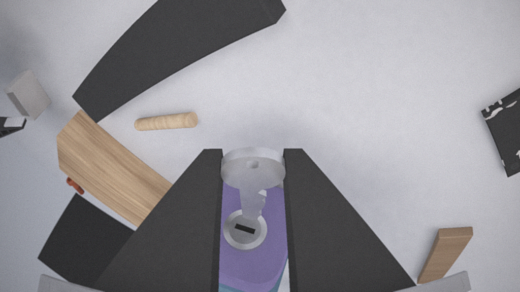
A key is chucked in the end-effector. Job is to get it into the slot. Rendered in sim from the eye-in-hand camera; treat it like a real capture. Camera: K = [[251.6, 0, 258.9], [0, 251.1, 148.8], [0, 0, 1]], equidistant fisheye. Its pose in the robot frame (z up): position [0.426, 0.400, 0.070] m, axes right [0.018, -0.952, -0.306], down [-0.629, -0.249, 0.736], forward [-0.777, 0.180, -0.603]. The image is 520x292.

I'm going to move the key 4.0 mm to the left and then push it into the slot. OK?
Not yet. Swing the key's back end 2 degrees further from the camera, pivoting on its tip. Roll it 19 degrees clockwise, as seen from its back end. Then make that move, and push it straight in.
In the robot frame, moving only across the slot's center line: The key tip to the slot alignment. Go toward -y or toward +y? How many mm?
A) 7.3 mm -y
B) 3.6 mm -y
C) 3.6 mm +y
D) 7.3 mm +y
C
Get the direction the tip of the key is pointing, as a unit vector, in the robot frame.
[-1.00, 0.01, -0.04]
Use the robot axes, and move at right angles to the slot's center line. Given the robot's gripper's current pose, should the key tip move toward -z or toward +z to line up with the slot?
+z
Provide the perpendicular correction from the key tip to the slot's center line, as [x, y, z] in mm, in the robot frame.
[0.0, 3.6, 1.9]
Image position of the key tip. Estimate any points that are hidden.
(253, 217)
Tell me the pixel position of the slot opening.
(245, 228)
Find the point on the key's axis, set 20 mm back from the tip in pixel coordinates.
(253, 196)
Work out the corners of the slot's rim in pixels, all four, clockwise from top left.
(236, 223), (255, 229), (253, 234), (234, 228)
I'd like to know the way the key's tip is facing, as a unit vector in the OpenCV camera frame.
[-0.01, 0.60, 0.80]
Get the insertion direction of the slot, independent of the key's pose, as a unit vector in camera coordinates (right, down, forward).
[-0.02, 0.63, 0.78]
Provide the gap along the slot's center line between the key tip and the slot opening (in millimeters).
11.7 mm
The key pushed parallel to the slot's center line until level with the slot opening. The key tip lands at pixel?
(253, 227)
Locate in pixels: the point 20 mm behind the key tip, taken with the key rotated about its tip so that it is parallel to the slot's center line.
(253, 194)
